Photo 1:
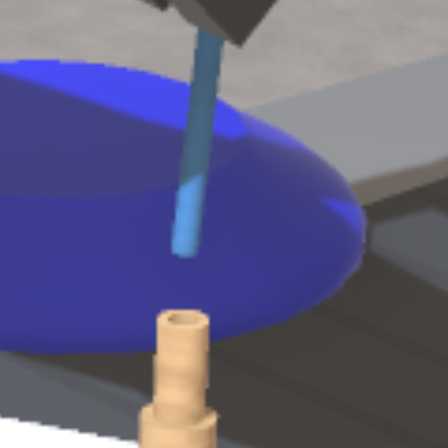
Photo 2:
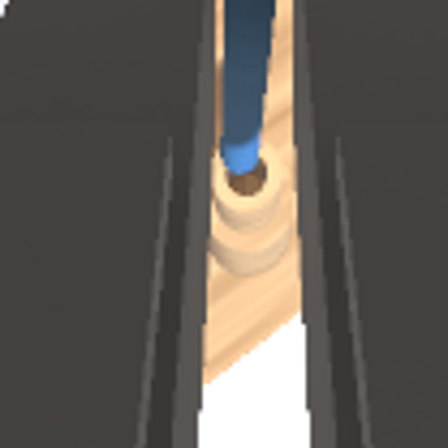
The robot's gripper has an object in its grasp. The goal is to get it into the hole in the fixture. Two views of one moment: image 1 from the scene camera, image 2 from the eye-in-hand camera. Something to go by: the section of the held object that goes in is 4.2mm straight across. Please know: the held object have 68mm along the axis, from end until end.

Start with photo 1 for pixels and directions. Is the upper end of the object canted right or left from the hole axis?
right

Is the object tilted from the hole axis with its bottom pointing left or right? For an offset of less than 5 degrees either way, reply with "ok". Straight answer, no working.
ok

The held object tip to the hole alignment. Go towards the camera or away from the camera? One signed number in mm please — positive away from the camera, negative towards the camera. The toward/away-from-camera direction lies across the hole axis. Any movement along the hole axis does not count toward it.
-1

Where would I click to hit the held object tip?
[184, 254]

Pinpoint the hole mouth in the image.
[183, 319]

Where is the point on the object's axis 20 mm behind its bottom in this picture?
[198, 132]

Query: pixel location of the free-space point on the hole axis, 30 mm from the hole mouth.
[192, 138]

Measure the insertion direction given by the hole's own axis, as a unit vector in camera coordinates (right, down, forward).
[-0.03, 0.90, 0.43]

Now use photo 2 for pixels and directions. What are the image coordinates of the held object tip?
[239, 154]

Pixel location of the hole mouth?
[246, 173]

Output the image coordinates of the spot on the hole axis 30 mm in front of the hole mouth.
[244, 116]

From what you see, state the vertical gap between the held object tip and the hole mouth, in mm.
11 mm

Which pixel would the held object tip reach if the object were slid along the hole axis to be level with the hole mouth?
[240, 172]

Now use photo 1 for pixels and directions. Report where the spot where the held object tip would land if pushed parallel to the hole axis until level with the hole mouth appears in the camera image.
[181, 317]

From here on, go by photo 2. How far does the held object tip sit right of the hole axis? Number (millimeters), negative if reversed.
-1
